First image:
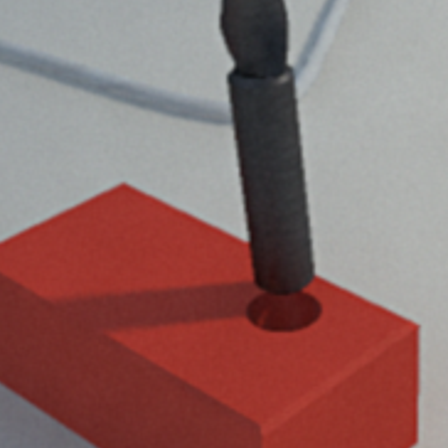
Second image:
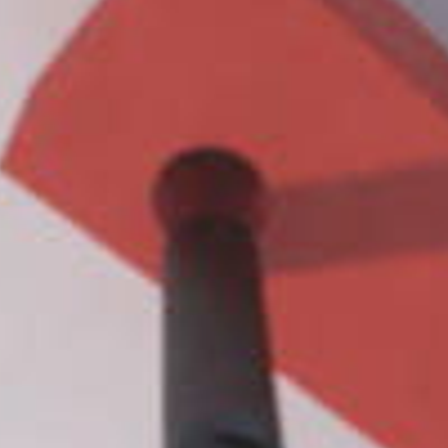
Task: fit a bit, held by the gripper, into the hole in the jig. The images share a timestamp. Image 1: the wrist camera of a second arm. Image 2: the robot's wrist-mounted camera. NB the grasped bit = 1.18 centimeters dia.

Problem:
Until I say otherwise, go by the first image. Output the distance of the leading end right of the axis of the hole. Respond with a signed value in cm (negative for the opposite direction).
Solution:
0.05

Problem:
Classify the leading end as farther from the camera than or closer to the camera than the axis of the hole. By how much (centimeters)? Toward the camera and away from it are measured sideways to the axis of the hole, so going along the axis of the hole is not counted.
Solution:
farther, 0.53 cm

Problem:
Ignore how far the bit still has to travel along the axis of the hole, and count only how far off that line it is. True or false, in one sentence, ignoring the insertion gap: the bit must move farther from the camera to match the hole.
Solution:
False, it must not move farther from the camera.

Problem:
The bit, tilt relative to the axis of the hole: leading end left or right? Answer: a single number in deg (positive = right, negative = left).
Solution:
3.6

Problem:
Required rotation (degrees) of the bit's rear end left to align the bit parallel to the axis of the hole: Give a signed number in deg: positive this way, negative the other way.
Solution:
-3.6
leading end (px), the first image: (285, 281)
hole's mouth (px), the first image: (283, 310)
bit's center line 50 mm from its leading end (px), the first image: (255, 35)
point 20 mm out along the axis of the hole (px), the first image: (279, 218)
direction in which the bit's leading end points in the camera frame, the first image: [0.06, 0.86, 0.51]
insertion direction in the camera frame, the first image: [0.00, 0.86, 0.51]
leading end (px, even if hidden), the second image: (210, 252)
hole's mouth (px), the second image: (210, 201)
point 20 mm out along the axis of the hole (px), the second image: (204, 281)
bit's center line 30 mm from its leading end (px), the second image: (219, 389)
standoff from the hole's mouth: 0.30 cm
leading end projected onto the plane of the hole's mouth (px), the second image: (211, 241)
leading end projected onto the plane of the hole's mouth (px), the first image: (285, 294)

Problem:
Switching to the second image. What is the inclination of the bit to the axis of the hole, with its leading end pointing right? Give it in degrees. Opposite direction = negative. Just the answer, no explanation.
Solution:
-3.6
